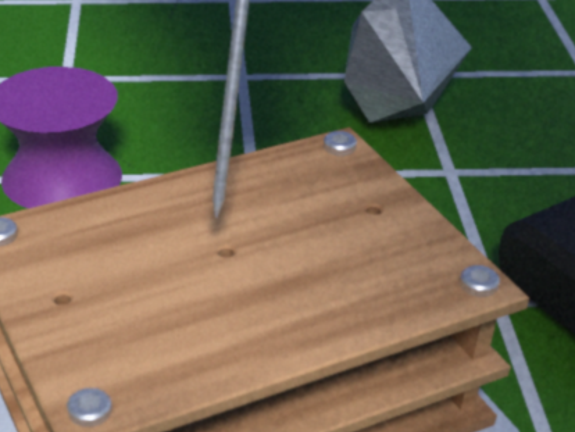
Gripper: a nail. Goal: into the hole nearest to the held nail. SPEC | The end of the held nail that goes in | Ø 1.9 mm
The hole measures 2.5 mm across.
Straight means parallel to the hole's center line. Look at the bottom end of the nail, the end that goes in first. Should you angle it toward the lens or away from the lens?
away
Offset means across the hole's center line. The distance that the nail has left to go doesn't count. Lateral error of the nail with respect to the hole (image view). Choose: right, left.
Left
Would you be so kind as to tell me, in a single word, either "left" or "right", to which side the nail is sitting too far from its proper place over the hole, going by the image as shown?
left
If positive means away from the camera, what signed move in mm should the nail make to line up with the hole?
+2.5 mm
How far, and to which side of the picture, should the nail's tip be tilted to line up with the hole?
6.4° to the right
